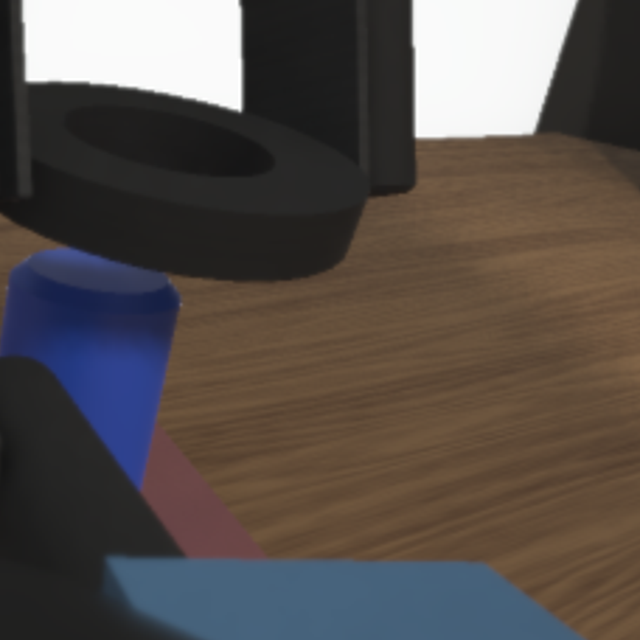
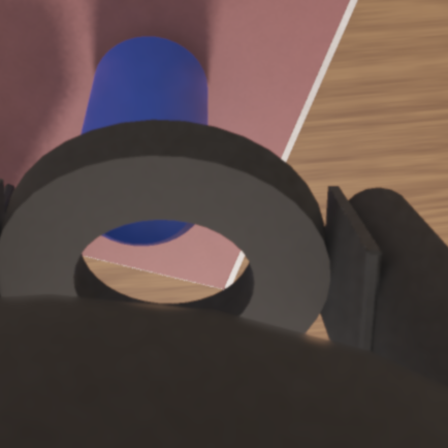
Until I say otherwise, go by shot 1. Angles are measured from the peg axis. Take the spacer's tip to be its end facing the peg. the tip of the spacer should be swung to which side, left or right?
right
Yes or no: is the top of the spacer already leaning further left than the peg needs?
no
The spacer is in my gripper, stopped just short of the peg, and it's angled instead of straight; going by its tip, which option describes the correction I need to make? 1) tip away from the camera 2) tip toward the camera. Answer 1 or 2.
2
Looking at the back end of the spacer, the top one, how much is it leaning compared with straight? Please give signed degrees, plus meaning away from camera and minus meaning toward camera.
-5°
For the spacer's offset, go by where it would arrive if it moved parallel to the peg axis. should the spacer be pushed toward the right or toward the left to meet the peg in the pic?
toward the left
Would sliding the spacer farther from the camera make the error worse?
Yes
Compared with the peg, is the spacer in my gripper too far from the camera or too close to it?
It's too far from the camera.
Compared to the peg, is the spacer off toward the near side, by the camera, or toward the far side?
Toward the far side, 1.6 mm.
